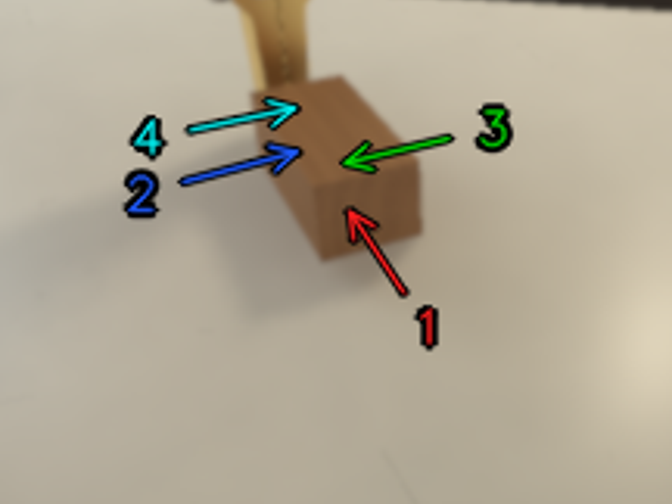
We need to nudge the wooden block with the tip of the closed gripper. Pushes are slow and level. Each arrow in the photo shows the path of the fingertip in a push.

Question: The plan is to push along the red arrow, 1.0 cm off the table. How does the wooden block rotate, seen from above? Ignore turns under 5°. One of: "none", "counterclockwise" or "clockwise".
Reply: none
